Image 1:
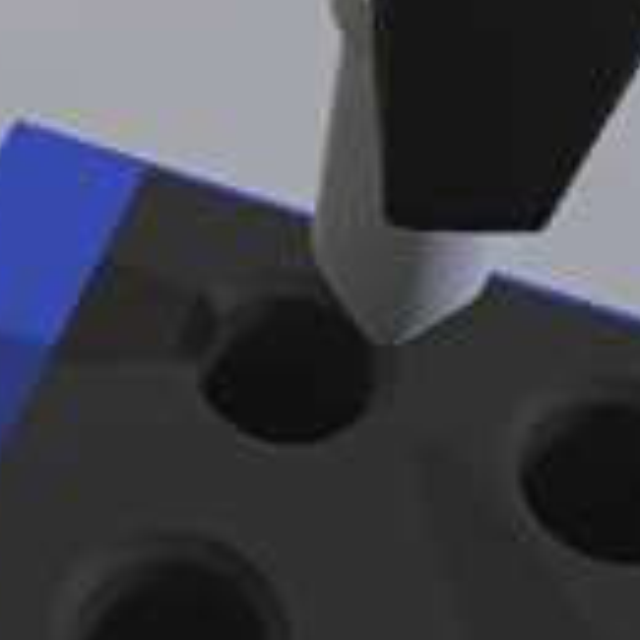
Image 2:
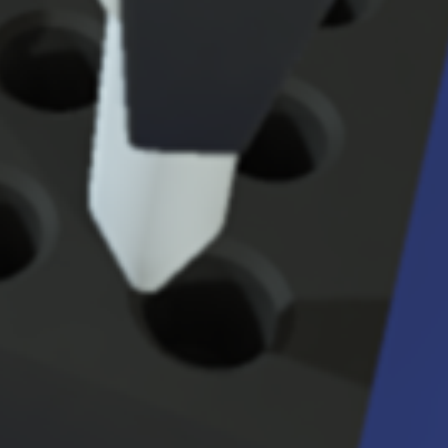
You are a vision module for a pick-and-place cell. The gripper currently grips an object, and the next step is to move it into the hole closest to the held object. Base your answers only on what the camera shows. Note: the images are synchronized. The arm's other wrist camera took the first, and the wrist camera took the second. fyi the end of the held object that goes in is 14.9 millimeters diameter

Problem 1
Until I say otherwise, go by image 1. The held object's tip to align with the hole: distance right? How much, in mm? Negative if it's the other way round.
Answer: -8.1
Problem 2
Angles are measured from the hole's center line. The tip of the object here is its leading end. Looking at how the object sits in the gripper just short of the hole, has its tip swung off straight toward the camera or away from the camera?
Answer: Its tip has swung 5° away from the camera.
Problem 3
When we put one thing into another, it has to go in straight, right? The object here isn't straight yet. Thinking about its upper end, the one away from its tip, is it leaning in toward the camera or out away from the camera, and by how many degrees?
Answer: In toward the camera, 5 degrees.
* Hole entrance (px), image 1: (286, 356)
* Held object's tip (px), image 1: (384, 327)
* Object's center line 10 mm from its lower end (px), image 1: (397, 265)
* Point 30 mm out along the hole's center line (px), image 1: (310, 136)
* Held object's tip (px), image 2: (145, 278)
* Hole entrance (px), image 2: (210, 301)
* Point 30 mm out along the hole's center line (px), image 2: (250, 143)
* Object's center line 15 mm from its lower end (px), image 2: (158, 193)
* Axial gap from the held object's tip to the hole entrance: 4.5 mm
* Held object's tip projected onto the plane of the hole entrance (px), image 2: (141, 300)
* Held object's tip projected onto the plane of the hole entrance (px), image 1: (379, 358)
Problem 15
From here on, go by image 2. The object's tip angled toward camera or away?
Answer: toward
